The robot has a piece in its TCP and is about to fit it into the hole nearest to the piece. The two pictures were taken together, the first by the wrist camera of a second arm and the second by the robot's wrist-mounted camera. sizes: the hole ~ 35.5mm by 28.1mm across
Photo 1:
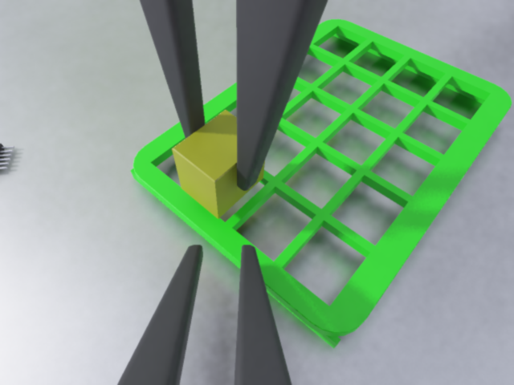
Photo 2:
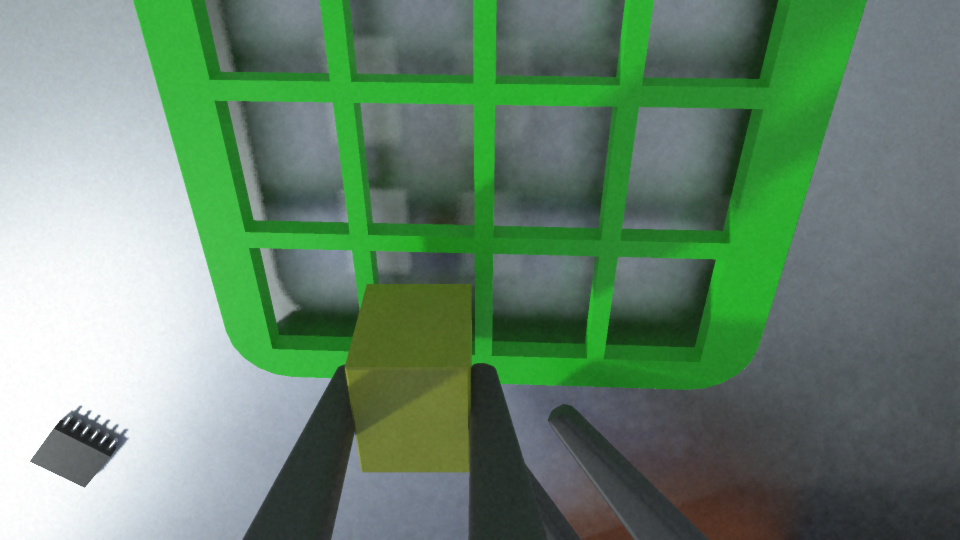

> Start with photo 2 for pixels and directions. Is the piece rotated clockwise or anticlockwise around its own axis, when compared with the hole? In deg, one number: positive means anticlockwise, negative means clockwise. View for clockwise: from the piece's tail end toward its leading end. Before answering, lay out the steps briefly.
Across its leading end, its midline runs from (375, 334) to (470, 334)
Matched to the hole, that would run from (375, 334) to (470, 334)
So it's rolled about 0°
Answer: 0

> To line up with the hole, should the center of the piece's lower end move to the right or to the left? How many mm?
0.8 mm left

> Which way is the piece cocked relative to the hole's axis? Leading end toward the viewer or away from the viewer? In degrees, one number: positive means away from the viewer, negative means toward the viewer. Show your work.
Leading end at (422, 334)
30 mm back along its center line: (412, 414)
If it were straight, that would be at (407, 414)
The difference has a component of 0.9 px toward the viewer
At about 2.99 px/mm, that's 0.9 / 2.99 = 0.3 mm
Its tail end leans asin(0.3 / 30) = 1° that way, so its leading end points away from the viewer
Answer: +1

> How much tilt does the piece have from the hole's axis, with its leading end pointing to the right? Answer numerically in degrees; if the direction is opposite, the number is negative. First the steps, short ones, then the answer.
Leading end at (422, 334)
30 mm back along its center line: (412, 414)
If it were straight, that would be at (407, 414)
The difference has a component of 5.8 px to the right
At about 4.25 px/mm, that's 5.8 / 4.25 = 1.4 mm
Its tail end leans asin(1.4 / 30) = 3° that way, so its leading end points to the left
Answer: -3

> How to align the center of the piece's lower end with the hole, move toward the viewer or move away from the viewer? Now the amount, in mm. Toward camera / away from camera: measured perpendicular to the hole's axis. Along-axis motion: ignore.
4.1 mm toward

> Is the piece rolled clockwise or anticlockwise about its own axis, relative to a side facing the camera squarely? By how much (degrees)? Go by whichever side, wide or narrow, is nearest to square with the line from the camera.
8 deg anticlockwise
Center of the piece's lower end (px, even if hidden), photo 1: (223, 183)
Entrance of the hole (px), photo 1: (229, 187)
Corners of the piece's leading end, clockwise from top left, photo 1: (182, 188), (227, 152), (261, 178), (218, 218)
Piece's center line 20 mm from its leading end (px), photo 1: (221, 160)
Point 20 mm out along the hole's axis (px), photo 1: (227, 164)
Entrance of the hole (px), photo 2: (425, 305)
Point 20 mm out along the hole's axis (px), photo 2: (416, 352)
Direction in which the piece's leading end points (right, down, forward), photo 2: [0.00, -0.55, 0.84]
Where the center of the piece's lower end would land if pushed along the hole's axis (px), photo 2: (425, 317)
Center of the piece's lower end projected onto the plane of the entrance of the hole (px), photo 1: (224, 191)

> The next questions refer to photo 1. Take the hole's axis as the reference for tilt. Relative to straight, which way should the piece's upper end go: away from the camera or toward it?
Its upper end should go away from the camera.

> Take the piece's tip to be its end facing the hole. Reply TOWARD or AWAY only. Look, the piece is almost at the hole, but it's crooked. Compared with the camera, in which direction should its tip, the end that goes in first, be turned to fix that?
TOWARD
